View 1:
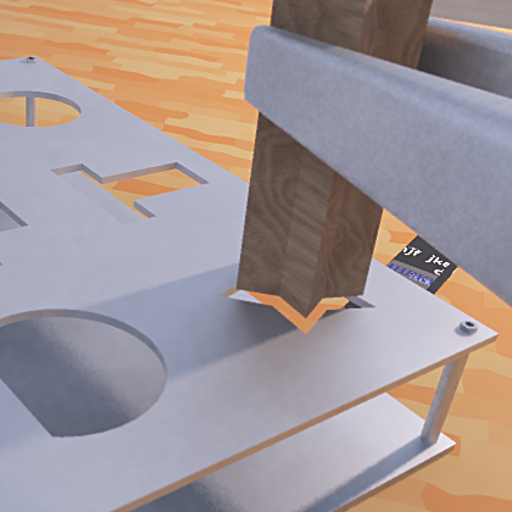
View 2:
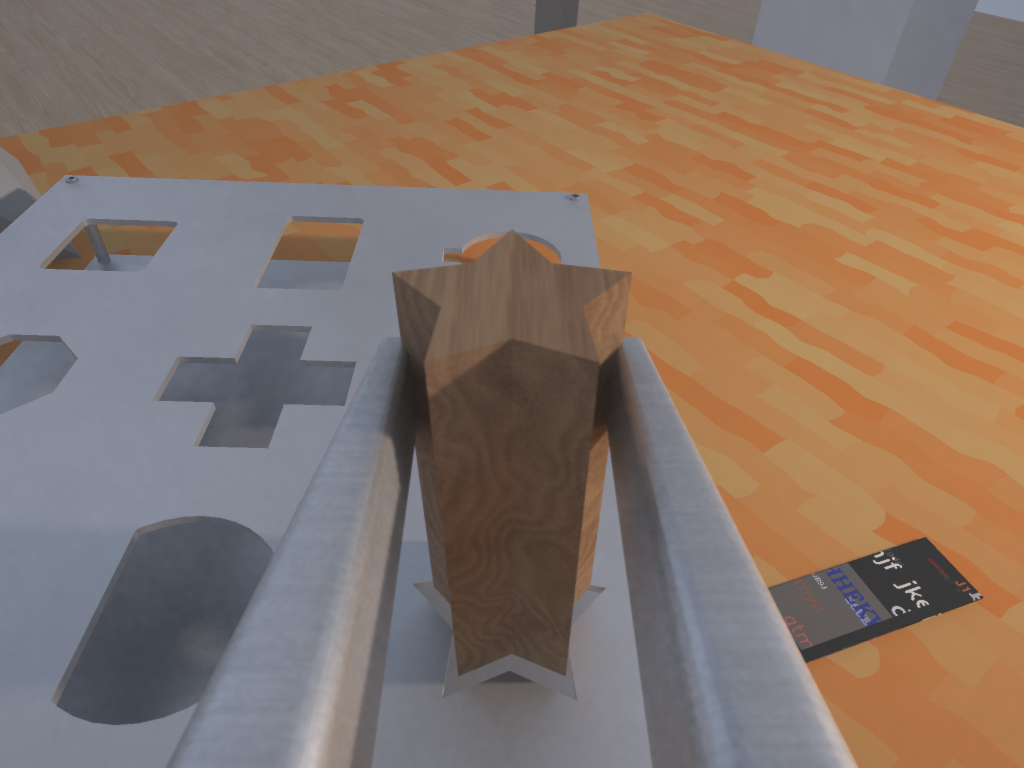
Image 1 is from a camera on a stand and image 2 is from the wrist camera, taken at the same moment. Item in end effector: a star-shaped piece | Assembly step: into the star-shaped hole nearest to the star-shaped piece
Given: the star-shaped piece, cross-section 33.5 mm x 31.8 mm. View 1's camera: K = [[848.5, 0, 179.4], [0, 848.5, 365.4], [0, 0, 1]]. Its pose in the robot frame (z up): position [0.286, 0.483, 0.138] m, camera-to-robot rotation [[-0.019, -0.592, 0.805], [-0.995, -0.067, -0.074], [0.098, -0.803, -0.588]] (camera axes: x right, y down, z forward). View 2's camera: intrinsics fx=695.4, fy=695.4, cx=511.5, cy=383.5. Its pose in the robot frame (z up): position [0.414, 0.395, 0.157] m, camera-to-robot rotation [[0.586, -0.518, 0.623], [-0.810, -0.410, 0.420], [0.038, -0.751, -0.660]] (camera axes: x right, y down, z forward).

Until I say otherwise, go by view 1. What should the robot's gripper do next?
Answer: It's lined up and straight, so slide it straight in.
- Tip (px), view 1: x=297, y=281
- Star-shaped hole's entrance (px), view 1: x=294, y=287
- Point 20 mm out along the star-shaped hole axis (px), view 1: x=308, y=220
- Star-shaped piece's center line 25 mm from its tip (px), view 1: x=312, y=195
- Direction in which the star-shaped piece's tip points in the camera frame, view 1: [-0.07, 0.79, 0.61]
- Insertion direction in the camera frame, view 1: [-0.10, 0.80, 0.59]
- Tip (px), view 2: x=511, y=609
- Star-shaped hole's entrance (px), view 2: x=509, y=614
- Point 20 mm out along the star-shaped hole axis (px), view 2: x=513, y=558
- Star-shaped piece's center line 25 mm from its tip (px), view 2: x=511, y=536
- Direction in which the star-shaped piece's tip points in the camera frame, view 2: [0.00, 0.75, 0.66]
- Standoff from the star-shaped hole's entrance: 2 mm
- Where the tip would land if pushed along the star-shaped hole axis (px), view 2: x=511, y=614
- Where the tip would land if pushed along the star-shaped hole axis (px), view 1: x=295, y=287
